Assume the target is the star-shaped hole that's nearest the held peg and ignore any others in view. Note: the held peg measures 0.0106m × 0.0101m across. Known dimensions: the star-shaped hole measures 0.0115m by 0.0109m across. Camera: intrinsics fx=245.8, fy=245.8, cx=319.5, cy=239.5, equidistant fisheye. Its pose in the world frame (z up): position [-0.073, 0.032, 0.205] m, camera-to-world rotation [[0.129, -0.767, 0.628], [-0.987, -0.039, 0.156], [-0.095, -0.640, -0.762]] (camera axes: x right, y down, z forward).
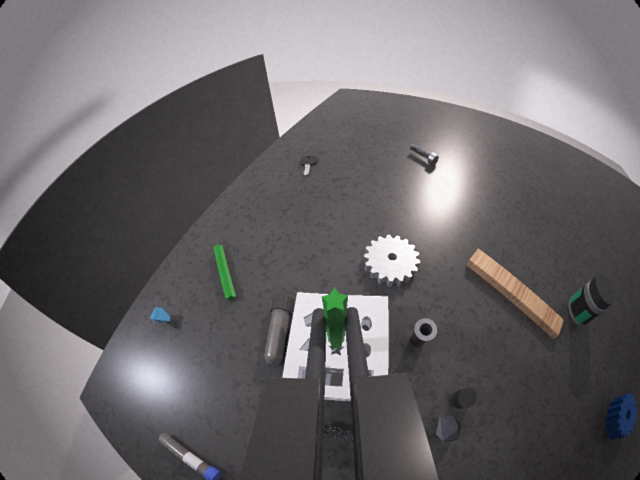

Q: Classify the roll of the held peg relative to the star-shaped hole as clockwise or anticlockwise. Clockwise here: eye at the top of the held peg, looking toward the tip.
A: Anticlockwise
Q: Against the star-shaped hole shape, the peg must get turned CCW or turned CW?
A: CW
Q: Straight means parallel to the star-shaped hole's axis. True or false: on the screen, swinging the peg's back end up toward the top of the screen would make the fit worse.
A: False
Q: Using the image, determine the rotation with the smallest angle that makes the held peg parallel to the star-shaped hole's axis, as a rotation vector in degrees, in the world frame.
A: [-2, 2, 0]
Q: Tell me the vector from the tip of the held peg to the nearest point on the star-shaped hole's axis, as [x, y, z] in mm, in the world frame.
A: [-0.8, 0.3, 0.0]
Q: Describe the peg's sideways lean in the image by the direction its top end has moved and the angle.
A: Right, 1.6°
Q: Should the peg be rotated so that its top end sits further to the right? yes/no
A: no
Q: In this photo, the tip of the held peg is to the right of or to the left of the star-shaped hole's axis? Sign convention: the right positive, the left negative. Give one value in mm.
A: 0.4
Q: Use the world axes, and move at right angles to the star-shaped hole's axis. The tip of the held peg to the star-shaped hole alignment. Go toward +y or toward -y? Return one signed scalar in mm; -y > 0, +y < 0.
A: -0.3
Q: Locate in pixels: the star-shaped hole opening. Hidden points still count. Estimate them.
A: [336, 348]
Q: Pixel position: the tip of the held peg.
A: [336, 343]
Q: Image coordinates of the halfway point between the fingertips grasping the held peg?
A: [335, 317]
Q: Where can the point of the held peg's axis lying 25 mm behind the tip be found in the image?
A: [336, 333]
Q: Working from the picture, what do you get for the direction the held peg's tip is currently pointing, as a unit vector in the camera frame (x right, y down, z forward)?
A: [0.07, 0.61, 0.79]
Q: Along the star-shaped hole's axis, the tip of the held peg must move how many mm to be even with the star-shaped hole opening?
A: Unclear when looking along the axis: roughly 3 to 22 mm. A look from the side would help.
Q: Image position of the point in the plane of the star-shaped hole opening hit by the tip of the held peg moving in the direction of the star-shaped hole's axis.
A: [336, 347]
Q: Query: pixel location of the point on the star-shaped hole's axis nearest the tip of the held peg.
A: [335, 344]
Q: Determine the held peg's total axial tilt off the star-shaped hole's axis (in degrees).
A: 2.6
